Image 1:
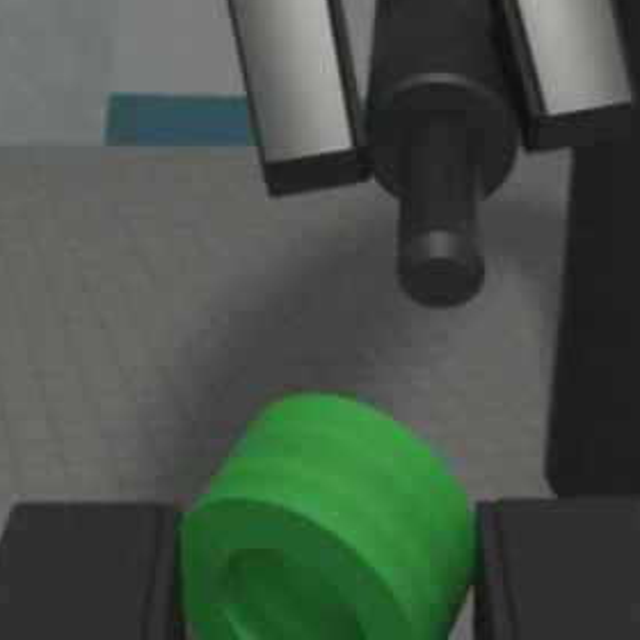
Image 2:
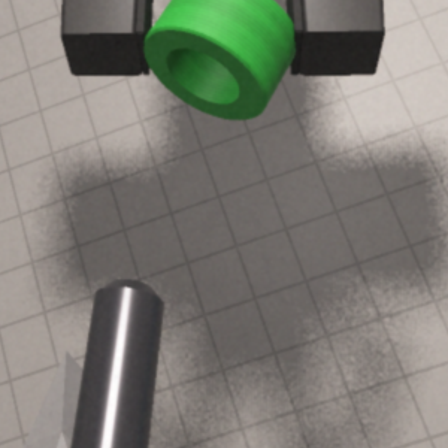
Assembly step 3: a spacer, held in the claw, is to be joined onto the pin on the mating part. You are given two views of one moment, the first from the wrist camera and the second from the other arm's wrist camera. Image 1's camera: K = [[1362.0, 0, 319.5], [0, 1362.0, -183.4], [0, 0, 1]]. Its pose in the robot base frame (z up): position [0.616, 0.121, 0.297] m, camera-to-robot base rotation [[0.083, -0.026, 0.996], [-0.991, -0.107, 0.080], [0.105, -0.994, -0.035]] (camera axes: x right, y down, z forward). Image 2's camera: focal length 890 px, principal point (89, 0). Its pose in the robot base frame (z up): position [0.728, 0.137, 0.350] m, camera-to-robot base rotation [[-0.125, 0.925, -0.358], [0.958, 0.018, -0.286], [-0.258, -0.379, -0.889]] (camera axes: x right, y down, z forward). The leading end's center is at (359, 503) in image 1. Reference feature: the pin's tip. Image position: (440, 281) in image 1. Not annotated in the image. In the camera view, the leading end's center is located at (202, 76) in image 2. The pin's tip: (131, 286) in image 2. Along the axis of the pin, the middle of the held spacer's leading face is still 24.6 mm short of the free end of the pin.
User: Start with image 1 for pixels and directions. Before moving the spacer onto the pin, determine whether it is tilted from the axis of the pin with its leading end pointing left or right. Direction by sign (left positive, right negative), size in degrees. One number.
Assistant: -22
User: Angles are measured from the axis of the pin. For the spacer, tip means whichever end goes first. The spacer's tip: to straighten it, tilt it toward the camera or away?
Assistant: Away, by 3°.
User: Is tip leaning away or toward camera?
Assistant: toward
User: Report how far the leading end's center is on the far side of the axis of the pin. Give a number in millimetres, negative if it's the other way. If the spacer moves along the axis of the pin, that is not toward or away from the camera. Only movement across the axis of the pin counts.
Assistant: -1.4
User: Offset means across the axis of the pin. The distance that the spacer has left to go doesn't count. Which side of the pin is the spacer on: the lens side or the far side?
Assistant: the lens side
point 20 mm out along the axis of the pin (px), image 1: (442, 470)
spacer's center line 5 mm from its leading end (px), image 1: (323, 565)
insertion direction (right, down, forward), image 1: [0.08, -0.28, 0.96]
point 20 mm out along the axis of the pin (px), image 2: (154, 114)
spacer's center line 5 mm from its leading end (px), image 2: (221, 45)
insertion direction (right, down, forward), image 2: [-0.16, 0.80, -0.58]
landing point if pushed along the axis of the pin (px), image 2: (180, 287)
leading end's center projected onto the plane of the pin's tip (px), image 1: (375, 262)
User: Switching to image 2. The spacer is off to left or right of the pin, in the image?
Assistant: Right
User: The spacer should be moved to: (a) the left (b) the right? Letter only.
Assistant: a
